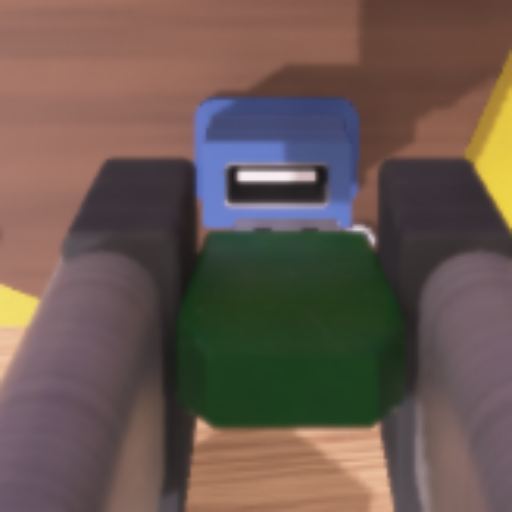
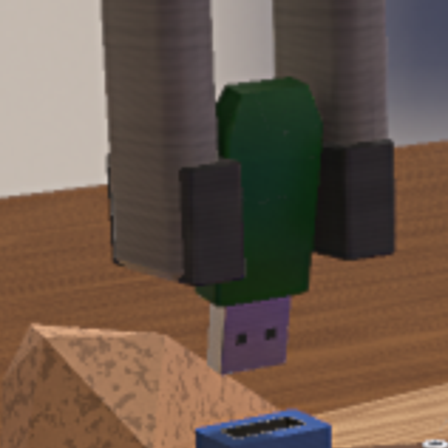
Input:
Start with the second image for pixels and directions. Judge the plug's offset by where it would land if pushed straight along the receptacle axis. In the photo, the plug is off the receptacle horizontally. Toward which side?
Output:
The left side
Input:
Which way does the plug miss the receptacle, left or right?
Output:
left
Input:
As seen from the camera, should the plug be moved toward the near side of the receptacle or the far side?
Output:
near
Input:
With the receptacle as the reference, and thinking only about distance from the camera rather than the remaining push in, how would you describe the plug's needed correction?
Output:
Closer to the camera
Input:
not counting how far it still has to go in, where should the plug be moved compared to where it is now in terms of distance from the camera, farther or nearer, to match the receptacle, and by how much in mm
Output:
nearer, 2.1 mm
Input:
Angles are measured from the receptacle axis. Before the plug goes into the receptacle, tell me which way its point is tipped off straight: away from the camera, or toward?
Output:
Away
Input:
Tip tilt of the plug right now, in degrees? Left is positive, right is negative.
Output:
+5°
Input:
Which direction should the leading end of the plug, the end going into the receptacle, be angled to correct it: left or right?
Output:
right
